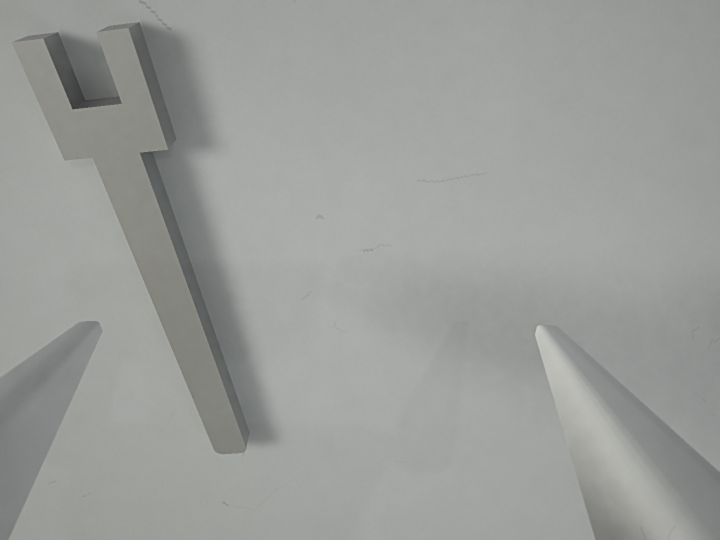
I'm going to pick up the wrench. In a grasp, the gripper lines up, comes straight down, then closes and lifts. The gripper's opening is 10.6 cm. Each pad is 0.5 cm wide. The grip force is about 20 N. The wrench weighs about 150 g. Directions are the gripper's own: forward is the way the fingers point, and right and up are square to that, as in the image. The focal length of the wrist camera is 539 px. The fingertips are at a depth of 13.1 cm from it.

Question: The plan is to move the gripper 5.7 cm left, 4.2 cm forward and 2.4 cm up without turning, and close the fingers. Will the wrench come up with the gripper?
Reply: Yes
